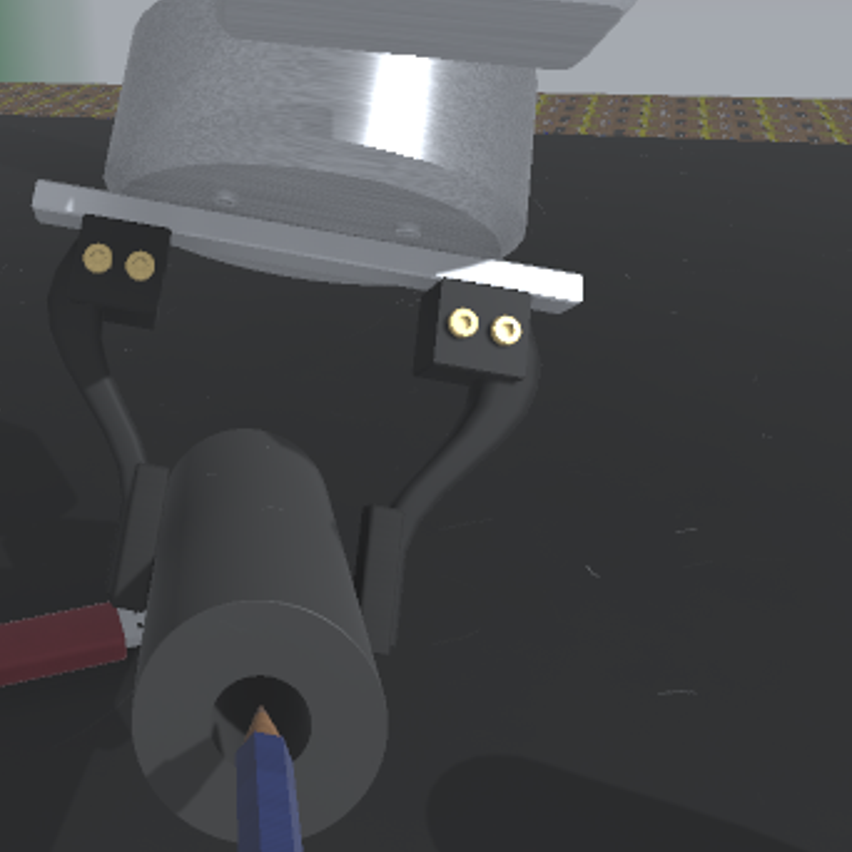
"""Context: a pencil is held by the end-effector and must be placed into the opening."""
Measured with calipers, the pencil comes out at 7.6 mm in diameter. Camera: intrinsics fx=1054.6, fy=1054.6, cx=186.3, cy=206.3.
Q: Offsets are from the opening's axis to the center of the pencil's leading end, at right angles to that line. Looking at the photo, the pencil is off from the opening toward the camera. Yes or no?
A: Yes
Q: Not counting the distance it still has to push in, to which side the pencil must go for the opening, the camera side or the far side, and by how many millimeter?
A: To the far side, 2.4 mm.
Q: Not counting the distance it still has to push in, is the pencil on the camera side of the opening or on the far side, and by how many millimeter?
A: On the camera side, 2.4 mm.
